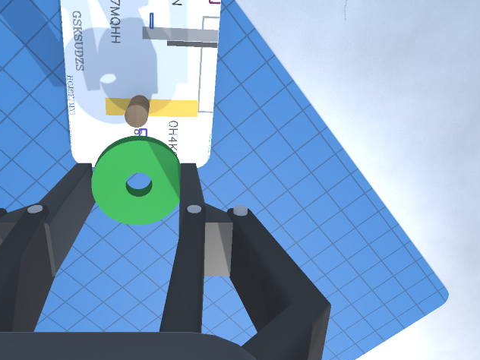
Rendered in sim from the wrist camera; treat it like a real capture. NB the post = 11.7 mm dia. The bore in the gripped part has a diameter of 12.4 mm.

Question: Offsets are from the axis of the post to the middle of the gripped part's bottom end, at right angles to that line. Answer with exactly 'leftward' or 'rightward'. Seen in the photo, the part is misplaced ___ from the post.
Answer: rightward
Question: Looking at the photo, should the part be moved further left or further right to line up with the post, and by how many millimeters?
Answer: Further left, 7.3 mm
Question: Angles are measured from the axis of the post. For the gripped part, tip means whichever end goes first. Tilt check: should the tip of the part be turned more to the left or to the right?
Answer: right
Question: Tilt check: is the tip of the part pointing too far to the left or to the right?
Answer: left
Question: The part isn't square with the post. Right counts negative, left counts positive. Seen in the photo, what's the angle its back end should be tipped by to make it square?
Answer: 5°
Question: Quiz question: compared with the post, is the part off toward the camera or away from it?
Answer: Away from it
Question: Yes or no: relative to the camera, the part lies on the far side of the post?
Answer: Yes
